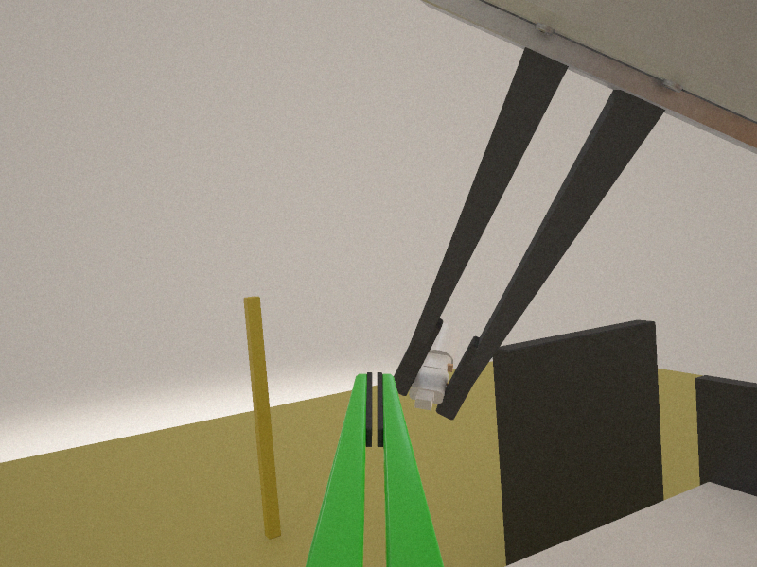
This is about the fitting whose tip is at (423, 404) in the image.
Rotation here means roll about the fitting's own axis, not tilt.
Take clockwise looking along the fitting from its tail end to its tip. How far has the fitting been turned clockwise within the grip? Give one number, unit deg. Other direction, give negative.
19

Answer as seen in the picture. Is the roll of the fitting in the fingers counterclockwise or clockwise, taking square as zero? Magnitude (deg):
counterclockwise, 19°

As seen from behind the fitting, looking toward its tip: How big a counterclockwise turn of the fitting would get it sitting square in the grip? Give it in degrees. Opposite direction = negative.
19

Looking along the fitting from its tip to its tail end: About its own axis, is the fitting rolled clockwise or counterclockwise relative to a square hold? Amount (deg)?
counterclockwise, 19°
